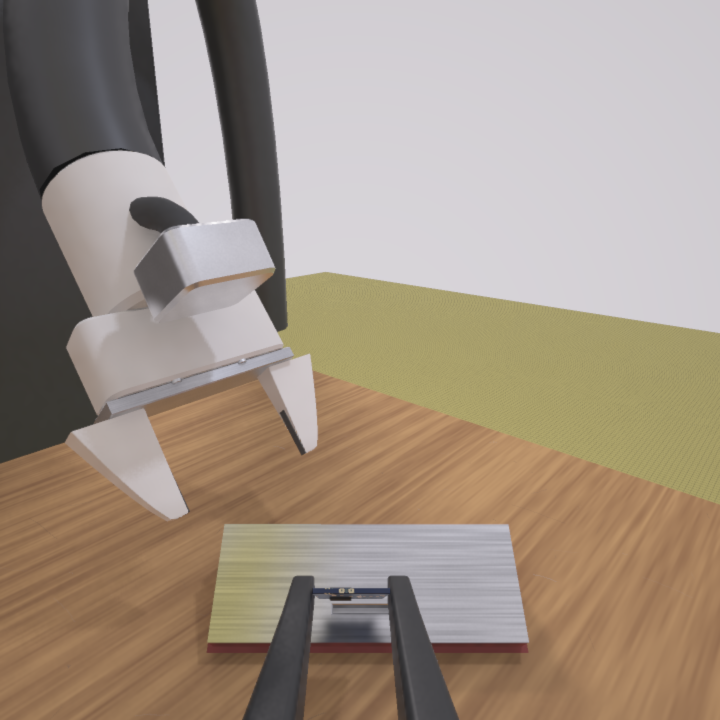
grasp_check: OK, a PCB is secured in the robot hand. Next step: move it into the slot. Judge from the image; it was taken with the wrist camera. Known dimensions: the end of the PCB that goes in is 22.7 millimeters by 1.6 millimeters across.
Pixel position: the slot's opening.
x=362, y=608
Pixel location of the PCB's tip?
x=350, y=596
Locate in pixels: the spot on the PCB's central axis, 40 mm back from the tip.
x=351, y=590
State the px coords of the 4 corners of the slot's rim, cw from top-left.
x=332, y=604, x=393, y=604, x=393, y=612, x=332, y=612
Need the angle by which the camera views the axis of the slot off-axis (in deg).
11°
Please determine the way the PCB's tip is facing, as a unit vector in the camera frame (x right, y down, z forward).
[-0.01, 0.44, 0.90]
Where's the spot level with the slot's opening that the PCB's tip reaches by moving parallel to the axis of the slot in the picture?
x=350, y=609
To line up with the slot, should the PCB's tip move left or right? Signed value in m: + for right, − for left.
+0.0048
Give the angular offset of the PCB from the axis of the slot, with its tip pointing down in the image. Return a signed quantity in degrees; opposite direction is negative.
-10
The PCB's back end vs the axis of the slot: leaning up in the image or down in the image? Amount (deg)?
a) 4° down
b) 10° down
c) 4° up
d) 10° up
b
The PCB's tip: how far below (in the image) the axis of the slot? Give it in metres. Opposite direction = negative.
+0.0001
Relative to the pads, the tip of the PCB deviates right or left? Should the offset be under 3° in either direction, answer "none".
none
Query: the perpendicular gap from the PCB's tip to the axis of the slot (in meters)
0.0048 m
